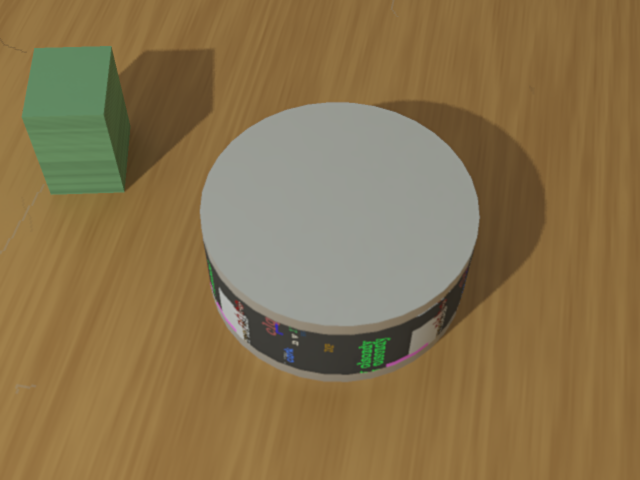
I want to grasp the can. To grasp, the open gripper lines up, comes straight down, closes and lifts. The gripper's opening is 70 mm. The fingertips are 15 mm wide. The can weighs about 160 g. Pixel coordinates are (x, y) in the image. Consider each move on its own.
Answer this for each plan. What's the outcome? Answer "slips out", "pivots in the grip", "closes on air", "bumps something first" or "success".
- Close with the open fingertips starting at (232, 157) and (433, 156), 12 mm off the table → slips out
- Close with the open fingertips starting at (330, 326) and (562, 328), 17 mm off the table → bumps something first
